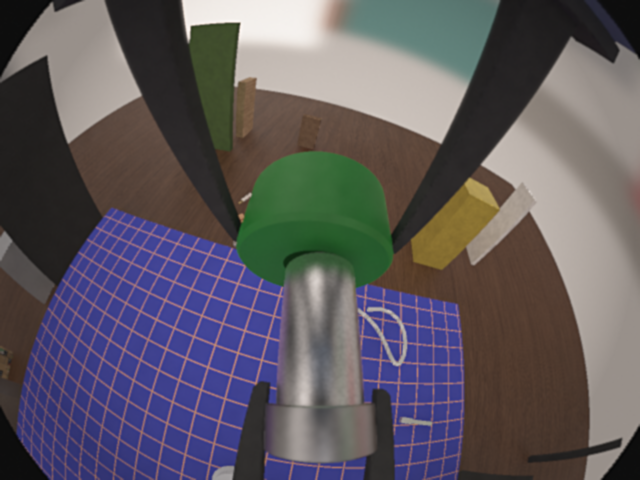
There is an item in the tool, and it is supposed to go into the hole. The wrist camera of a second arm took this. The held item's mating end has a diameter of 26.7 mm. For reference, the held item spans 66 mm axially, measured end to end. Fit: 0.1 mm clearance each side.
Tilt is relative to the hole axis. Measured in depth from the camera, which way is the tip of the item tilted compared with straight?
Away from the camera
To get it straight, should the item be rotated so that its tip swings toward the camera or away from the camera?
Toward the camera
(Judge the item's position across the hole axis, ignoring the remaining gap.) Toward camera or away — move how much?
5.1 mm away from the camera.
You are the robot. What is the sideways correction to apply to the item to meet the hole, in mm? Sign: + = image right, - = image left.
-2.2 mm
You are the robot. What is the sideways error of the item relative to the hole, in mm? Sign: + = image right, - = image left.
+2.2 mm
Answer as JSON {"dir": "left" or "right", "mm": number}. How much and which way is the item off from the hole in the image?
{"dir": "right", "mm": 2.2}
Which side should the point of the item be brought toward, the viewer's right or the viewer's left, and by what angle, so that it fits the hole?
The viewer's right, 3°
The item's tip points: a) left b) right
a
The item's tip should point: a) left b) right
b
